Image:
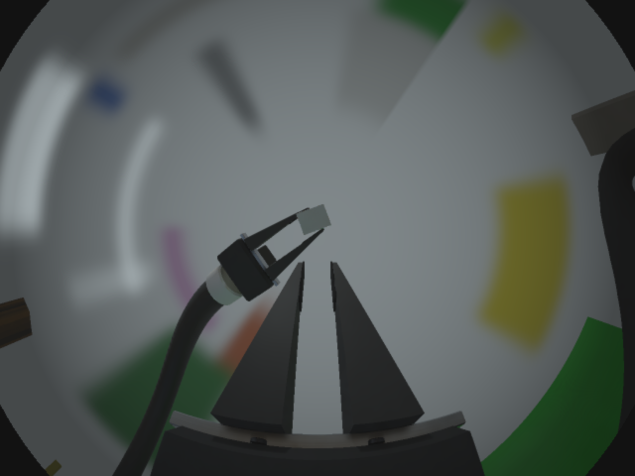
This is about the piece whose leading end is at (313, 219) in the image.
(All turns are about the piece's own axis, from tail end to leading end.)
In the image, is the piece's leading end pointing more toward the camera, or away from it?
Toward
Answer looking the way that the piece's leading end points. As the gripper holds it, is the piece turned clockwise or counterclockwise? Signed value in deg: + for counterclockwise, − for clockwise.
+15
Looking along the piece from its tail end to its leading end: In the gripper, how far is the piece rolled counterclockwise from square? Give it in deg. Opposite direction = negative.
+15
